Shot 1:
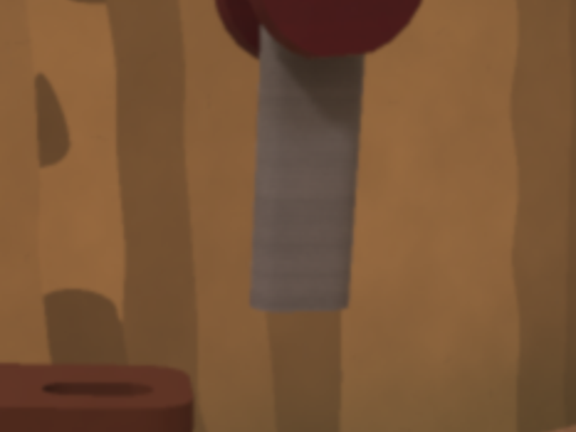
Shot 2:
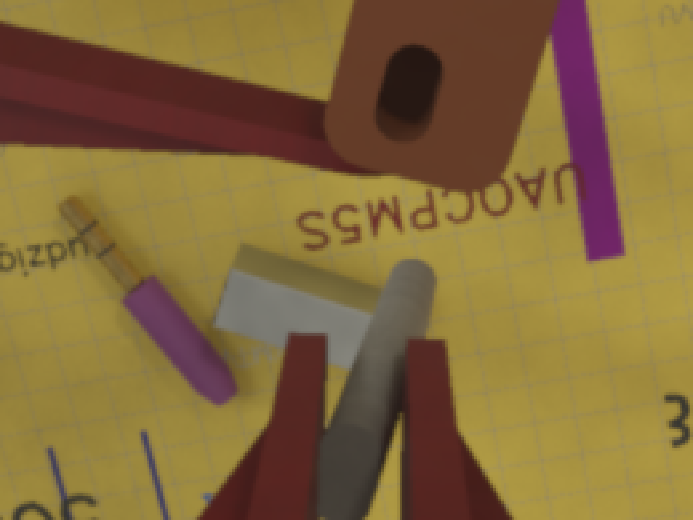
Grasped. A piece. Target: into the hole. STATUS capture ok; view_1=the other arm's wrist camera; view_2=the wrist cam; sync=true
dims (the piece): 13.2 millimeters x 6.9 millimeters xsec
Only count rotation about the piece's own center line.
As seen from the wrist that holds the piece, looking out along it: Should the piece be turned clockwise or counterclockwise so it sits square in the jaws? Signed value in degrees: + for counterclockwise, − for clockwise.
6
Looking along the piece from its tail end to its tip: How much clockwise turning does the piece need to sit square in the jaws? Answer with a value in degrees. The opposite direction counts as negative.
-6
